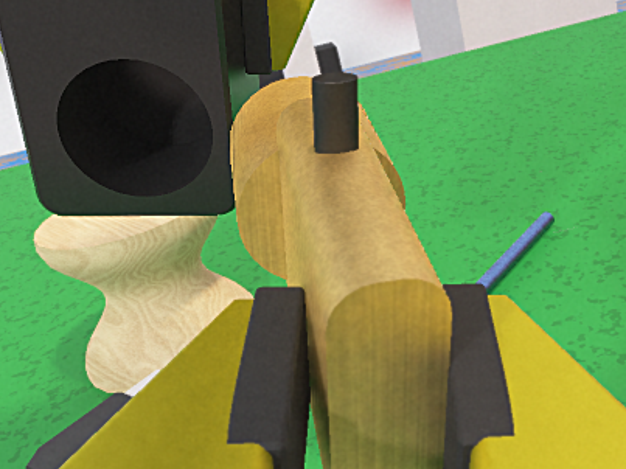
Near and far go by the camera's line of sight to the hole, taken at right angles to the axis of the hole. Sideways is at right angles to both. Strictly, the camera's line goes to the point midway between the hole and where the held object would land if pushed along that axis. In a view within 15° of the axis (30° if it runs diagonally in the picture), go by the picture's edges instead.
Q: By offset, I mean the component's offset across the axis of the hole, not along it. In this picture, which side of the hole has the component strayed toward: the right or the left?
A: It has strayed toward the right.
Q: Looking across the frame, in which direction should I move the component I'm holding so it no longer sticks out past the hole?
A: To the left.
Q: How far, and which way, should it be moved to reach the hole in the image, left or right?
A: 29.8 mm left
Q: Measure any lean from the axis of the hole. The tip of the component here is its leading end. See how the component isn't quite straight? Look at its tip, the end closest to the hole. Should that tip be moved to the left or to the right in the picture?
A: Right
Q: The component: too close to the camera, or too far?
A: Too close
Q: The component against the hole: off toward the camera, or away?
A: toward the camera
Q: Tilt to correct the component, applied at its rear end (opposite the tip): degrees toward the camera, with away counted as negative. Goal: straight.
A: -6°
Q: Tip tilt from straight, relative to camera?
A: 6° away from the camera.
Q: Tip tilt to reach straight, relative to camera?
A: 6° toward the camera.
